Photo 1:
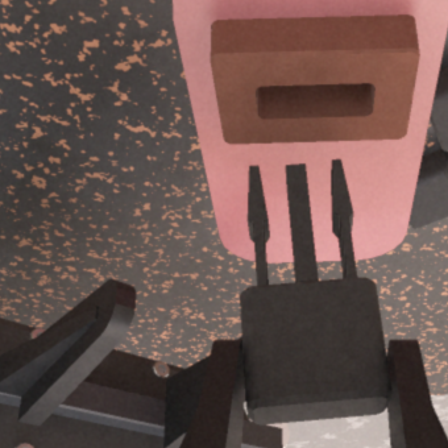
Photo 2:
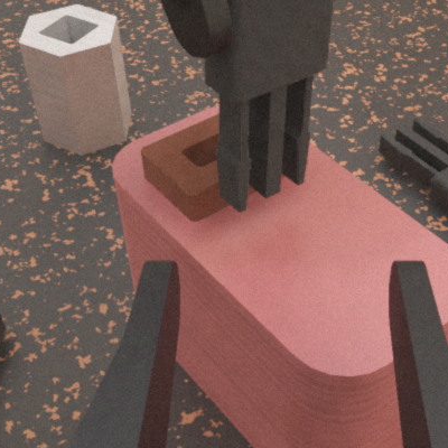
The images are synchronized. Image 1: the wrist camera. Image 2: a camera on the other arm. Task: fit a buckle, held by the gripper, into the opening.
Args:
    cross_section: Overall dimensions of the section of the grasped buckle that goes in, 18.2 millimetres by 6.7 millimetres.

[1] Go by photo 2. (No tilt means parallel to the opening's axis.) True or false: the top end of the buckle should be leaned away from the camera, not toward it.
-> False

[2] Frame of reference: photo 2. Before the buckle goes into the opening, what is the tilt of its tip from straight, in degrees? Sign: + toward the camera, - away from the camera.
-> +2°

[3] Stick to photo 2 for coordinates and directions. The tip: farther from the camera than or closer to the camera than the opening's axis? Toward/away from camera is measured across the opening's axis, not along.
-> Closer

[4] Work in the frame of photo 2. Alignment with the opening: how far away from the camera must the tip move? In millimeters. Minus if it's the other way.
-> 16.0

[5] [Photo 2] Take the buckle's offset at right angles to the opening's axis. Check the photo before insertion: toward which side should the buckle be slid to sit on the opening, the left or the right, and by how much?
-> The left, 7.3 mm

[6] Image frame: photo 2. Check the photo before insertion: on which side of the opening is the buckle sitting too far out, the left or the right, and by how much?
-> The right, 7.3 mm

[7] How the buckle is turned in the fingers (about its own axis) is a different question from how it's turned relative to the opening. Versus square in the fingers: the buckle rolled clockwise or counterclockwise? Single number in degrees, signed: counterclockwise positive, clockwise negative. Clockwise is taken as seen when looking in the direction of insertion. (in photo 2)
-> 0
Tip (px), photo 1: [295, 174]
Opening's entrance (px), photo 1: [315, 101]
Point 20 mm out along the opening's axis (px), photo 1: [320, 205]
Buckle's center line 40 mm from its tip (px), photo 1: [316, 378]
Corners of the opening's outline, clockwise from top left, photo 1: [254, 86], [375, 82], [372, 116], [258, 119]
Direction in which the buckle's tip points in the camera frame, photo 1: [-0.09, -0.90, 0.43]
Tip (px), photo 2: [262, 188]
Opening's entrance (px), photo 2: [225, 142]
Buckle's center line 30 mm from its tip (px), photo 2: [268, 49]
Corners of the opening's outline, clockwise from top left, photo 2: [179, 151], [249, 118], [270, 134], [199, 168]
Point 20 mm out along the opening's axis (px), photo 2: [221, 59]
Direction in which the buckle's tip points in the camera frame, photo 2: [-0.05, 0.72, 0.69]
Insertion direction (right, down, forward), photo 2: [-0.02, 0.69, 0.72]
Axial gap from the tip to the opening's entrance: 0.6 mm
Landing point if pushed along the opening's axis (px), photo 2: [262, 191]
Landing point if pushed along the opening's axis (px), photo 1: [295, 171]
